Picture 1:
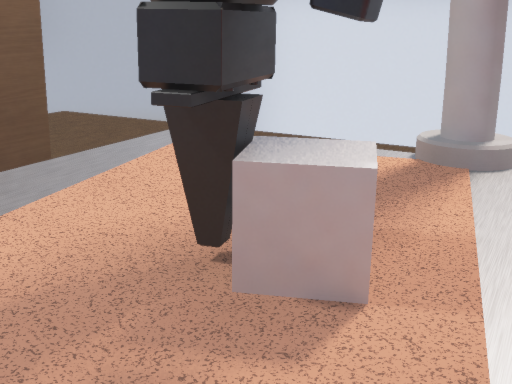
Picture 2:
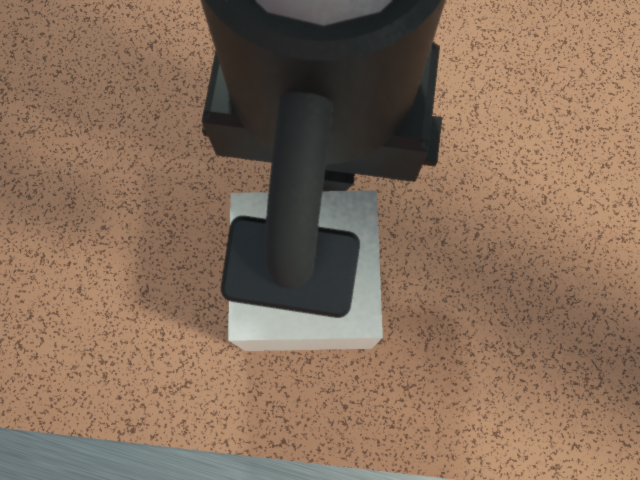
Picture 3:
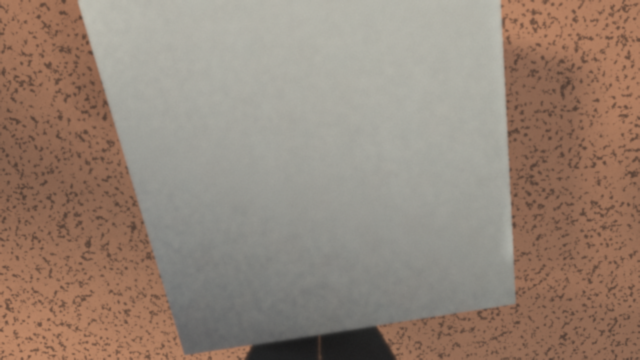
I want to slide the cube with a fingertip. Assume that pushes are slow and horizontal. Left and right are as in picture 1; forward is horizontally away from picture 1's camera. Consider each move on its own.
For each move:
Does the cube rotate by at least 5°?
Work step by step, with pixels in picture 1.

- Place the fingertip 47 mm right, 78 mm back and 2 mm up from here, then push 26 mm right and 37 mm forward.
Center of mass: (307, 212)
Path: (319, 308) to (368, 272)
Looking along the push, its line passes 36 mm right of the center of mass.
Pushing on the right turns it counterclockwise.
Answer: Yes

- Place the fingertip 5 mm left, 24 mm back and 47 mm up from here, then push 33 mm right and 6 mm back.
Center of mass: (307, 212)
Path: (198, 165) to (269, 169)
Looking along the push, its line passes 17 mm right of the center of mass.
Pushing on the right turns it counterclockwise.
Answer: Yes
